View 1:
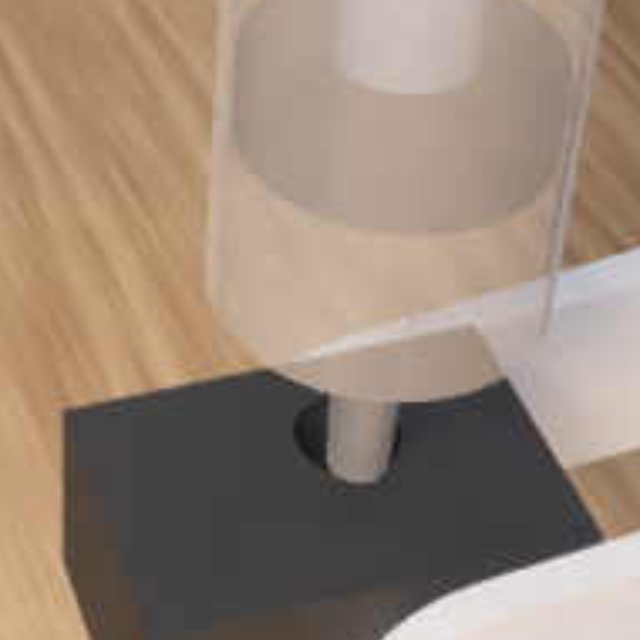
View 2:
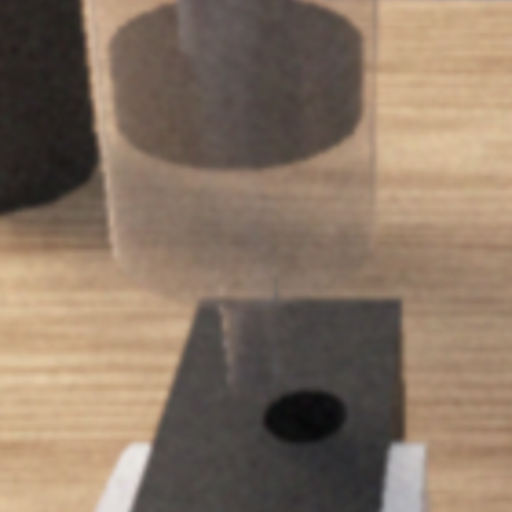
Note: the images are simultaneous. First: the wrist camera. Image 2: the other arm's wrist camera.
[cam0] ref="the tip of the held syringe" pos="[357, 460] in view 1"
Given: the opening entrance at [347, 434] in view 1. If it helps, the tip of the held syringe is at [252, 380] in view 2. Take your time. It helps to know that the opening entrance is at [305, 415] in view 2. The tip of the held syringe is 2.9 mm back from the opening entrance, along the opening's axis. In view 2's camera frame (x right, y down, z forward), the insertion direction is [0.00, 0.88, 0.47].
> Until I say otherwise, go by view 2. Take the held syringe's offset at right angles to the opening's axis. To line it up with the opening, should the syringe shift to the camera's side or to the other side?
the camera's side

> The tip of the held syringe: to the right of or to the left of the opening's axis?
left

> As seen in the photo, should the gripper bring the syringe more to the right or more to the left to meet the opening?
It should bring it more to the right.

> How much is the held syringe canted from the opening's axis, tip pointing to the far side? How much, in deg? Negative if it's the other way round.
+1

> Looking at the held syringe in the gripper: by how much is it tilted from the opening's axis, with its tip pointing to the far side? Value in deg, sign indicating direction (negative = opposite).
+1

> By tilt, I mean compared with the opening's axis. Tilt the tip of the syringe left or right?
Right

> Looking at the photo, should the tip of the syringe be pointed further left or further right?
It should be pointed further right.
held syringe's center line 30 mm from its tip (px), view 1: [397, 105]
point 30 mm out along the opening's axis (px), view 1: [387, 107]
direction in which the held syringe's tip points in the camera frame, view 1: [-0.02, 0.83, 0.56]
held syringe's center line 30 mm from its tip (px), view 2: [239, 87]
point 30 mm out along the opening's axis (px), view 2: [281, 124]
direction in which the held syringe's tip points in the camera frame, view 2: [-0.05, 0.87, 0.49]
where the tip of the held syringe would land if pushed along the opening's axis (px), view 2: [255, 405]
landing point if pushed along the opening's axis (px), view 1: [353, 489]
